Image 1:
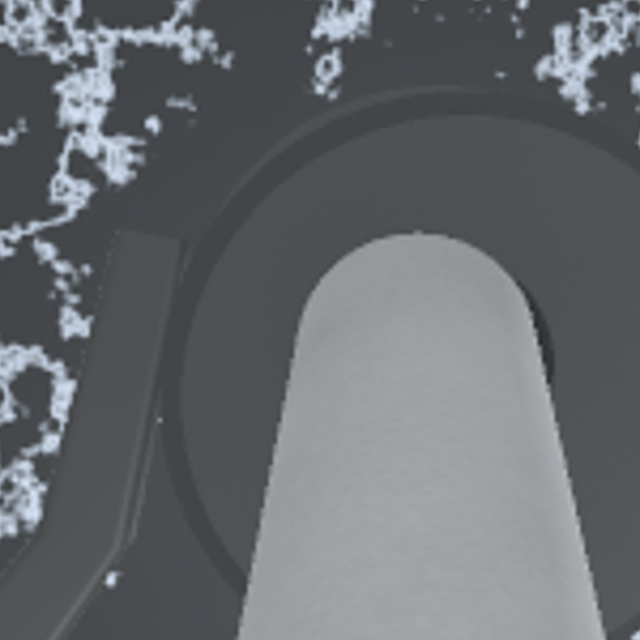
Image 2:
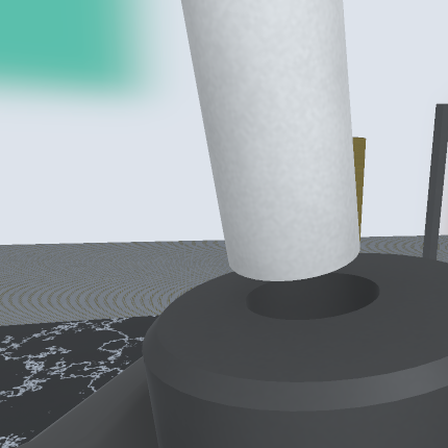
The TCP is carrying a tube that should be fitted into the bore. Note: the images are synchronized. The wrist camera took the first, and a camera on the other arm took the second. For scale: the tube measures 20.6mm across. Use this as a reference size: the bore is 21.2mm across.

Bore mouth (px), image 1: (436, 366)
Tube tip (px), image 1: (417, 350)
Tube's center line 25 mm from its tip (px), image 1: (418, 439)
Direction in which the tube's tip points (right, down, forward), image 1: [-0.06, -0.26, 0.96]
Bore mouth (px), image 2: (313, 293)
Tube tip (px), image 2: (295, 251)
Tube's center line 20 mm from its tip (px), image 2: (279, 123)
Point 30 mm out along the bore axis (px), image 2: (298, 96)
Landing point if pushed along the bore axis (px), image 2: (298, 290)
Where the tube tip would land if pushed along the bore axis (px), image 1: (413, 340)
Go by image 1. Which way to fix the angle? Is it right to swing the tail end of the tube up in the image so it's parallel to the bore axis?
Yes
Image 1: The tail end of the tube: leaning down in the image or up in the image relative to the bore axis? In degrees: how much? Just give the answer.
8° down
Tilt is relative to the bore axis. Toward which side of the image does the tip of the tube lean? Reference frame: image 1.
Right
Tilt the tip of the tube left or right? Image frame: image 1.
Left
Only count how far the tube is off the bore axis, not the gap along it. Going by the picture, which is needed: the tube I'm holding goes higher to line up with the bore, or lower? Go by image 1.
lower
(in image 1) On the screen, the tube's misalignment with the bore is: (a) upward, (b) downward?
(a) upward
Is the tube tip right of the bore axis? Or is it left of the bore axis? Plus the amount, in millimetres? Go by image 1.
2.1 mm left
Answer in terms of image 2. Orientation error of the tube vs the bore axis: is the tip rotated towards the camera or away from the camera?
Away
